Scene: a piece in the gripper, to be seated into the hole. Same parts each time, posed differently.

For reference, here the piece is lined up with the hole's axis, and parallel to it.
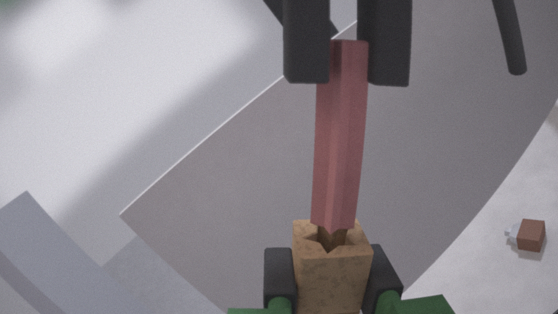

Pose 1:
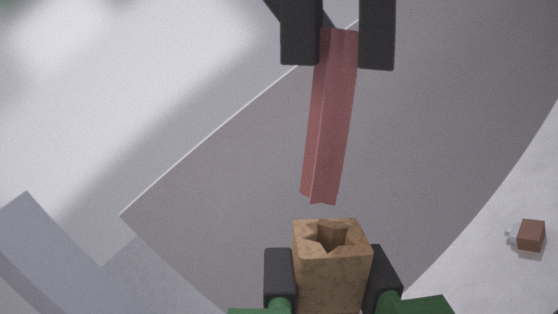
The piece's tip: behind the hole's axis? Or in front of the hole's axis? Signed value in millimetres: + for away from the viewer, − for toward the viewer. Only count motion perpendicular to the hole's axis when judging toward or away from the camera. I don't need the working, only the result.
10.8
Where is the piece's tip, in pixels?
(319, 198)

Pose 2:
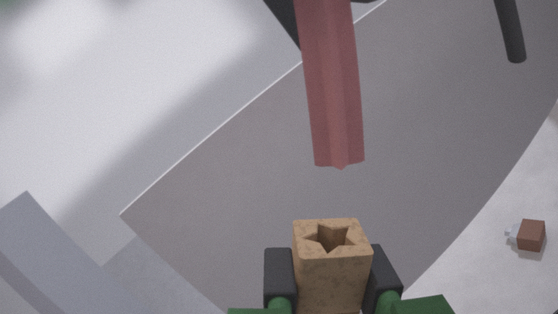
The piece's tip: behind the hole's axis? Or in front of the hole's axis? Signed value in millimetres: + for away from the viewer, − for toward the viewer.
-3.4
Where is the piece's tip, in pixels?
(339, 162)

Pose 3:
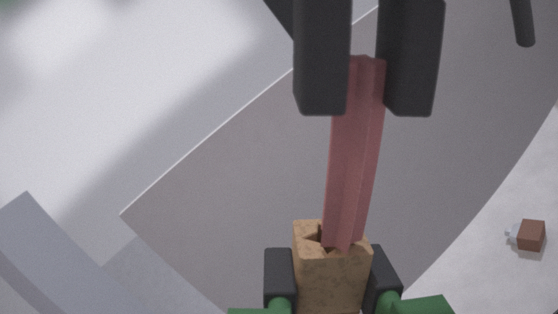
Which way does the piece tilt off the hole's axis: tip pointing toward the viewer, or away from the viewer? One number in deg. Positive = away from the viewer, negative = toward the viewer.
8
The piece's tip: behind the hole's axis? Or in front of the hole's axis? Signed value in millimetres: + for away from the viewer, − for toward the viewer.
-3.5
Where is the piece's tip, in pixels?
(338, 240)

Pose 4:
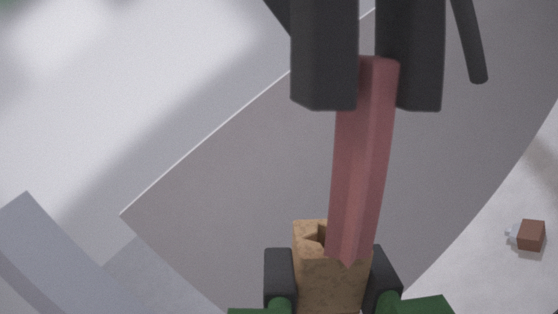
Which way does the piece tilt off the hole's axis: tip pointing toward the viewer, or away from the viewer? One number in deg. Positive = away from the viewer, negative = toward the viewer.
4
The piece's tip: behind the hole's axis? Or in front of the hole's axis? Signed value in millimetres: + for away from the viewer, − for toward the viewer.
-10.2
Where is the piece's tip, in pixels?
(346, 253)

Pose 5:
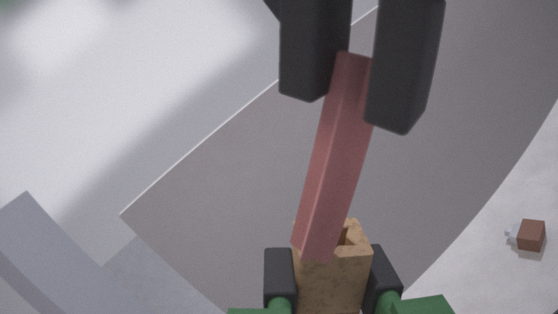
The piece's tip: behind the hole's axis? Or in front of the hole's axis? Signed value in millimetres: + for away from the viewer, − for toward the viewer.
-12.2
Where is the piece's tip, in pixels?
(312, 251)

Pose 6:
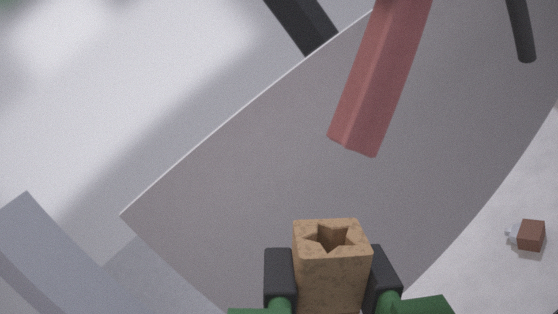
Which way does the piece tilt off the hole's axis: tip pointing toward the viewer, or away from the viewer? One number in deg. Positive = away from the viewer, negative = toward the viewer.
-11
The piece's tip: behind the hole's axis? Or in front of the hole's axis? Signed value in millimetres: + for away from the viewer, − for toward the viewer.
-10.5
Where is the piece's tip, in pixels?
(351, 148)

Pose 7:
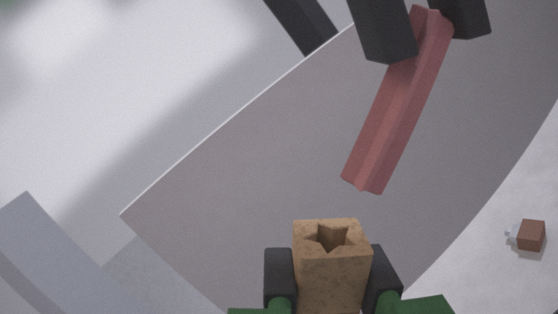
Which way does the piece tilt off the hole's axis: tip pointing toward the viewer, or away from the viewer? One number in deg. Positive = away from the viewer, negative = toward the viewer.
-7
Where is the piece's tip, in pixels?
(359, 185)
